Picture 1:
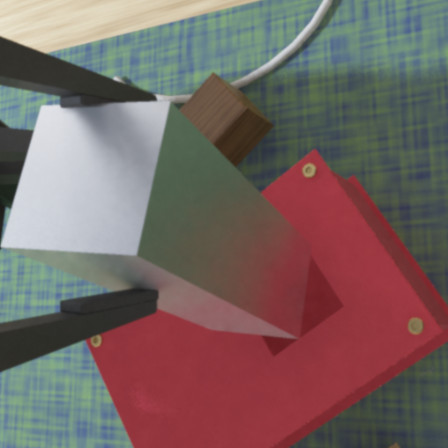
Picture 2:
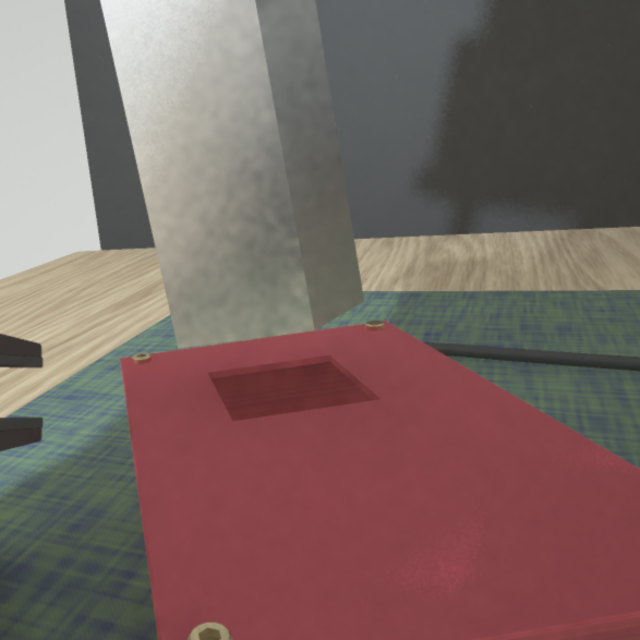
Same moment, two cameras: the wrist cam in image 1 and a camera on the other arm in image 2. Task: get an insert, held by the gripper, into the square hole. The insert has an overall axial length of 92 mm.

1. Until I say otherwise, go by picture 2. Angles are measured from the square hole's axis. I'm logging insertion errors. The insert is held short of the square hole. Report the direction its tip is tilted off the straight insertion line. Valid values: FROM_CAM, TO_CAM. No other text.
TO_CAM

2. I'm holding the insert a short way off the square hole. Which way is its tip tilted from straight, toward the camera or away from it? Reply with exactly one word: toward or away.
toward

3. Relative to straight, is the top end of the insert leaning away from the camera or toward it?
It leans 8 degrees away from the camera.

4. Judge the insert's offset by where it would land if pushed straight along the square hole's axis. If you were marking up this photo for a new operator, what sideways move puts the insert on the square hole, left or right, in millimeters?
Right, 2.0 mm

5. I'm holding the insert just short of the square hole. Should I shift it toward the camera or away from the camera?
I should shift it away from the camera.

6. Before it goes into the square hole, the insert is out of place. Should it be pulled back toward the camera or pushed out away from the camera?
Pushed out

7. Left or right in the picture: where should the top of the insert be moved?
Right
